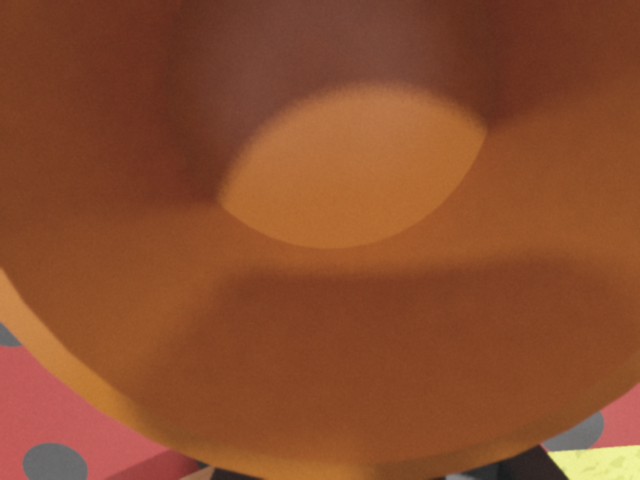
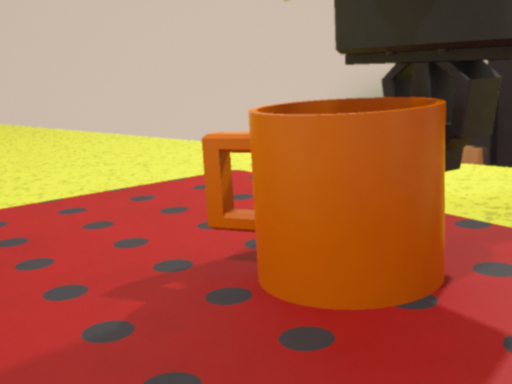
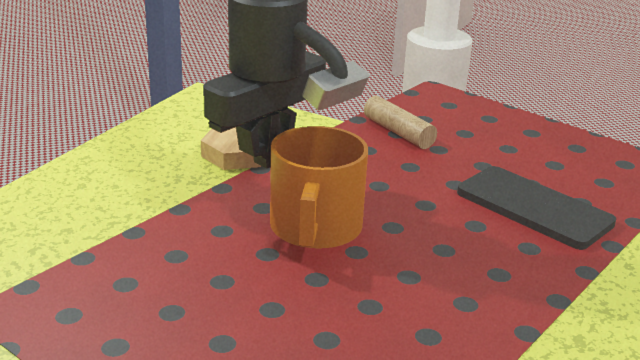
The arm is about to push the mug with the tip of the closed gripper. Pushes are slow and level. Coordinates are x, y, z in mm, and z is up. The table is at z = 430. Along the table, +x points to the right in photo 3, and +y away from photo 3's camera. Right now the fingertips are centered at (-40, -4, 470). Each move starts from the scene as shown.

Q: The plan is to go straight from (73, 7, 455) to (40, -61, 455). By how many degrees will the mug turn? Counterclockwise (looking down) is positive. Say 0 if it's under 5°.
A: -41

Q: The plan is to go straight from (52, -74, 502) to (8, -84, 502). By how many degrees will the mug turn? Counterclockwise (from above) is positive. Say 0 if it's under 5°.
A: -32

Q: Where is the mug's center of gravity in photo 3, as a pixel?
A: (316, 195)
